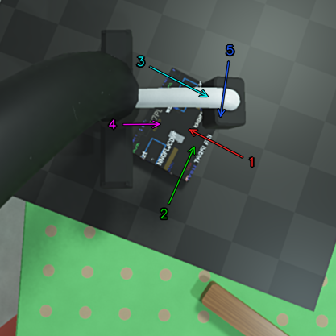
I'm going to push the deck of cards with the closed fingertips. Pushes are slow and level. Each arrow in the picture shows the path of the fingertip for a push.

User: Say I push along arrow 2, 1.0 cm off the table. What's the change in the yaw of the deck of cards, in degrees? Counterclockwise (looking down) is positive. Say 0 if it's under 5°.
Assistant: 24
